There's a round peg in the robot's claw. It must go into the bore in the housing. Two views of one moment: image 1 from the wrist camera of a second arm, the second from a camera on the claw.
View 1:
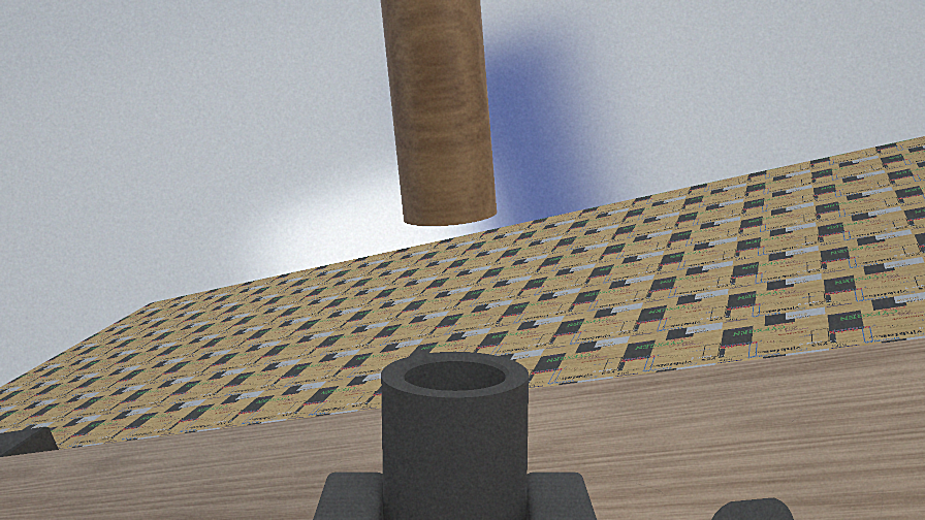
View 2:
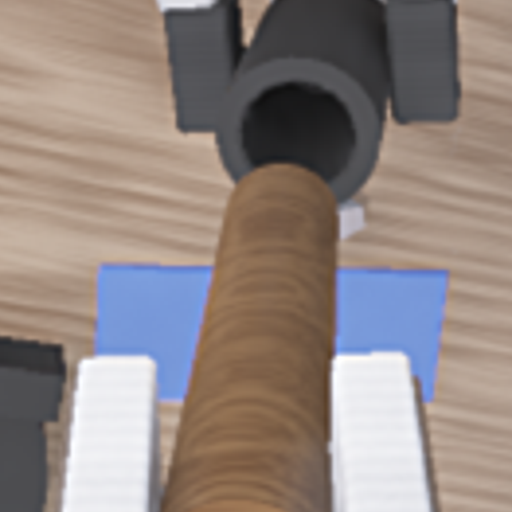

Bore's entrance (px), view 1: (454, 372)
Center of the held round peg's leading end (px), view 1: (450, 215)
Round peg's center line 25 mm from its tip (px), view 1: (434, 41)
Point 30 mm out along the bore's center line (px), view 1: (454, 172)
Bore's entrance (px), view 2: (297, 137)
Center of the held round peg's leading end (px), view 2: (282, 219)
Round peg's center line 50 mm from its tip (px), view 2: (260, 405)
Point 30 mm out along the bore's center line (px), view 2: (268, 230)
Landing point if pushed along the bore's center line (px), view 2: (303, 148)
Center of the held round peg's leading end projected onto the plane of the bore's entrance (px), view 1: (450, 369)
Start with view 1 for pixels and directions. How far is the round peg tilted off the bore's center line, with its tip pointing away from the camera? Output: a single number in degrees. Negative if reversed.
4
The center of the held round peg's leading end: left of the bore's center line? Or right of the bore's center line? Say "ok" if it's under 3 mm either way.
ok
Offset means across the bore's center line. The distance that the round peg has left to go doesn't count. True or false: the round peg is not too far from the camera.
False
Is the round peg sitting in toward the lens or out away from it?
out
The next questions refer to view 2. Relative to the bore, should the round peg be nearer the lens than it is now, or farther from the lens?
Nearer
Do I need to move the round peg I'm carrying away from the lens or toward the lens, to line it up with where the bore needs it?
I need to move it toward the lens.
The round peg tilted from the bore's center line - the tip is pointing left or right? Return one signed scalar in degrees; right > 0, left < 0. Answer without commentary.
-3
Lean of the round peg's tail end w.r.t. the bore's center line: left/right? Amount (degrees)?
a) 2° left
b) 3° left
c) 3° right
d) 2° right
c
